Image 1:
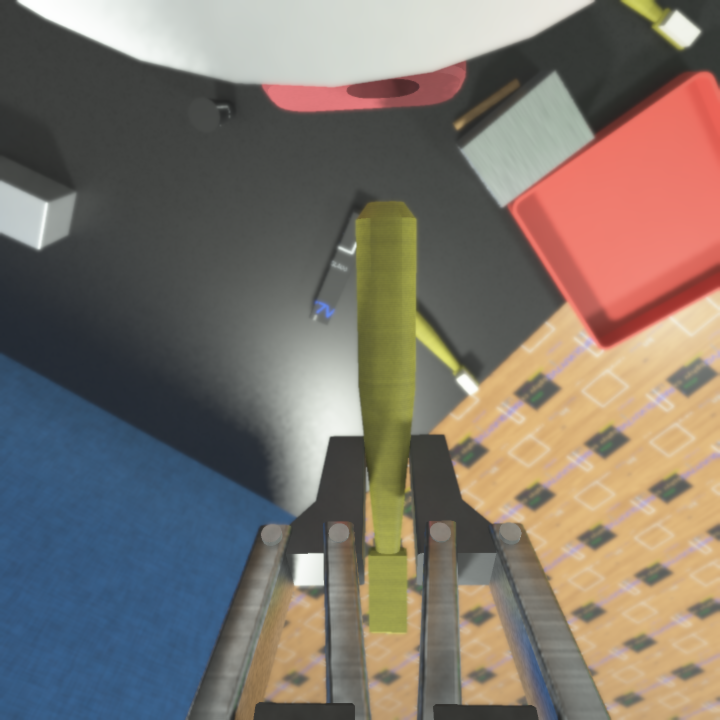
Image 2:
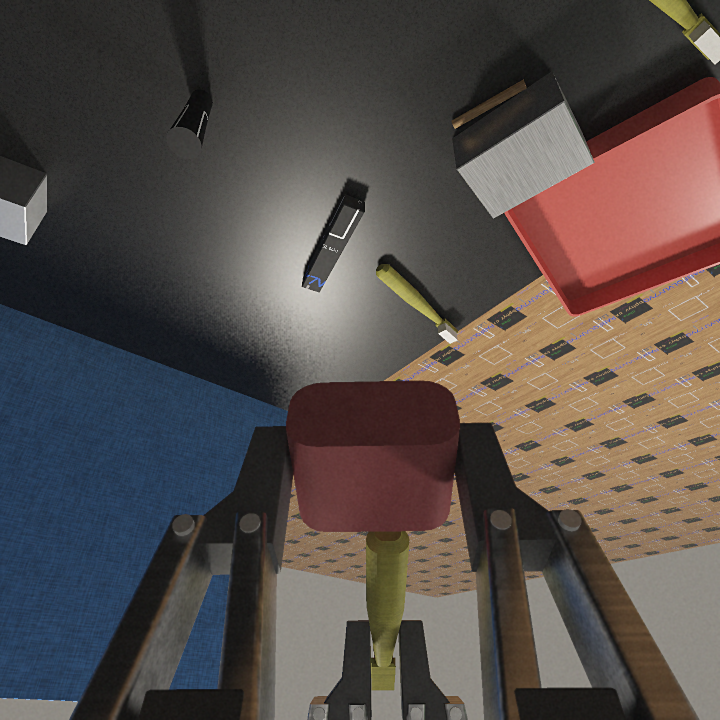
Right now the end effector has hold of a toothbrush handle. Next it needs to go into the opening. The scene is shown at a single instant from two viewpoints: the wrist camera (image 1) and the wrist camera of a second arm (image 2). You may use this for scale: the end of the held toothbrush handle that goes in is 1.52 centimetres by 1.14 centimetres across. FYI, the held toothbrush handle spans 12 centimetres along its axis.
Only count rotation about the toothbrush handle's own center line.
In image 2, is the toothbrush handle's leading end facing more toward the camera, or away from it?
toward
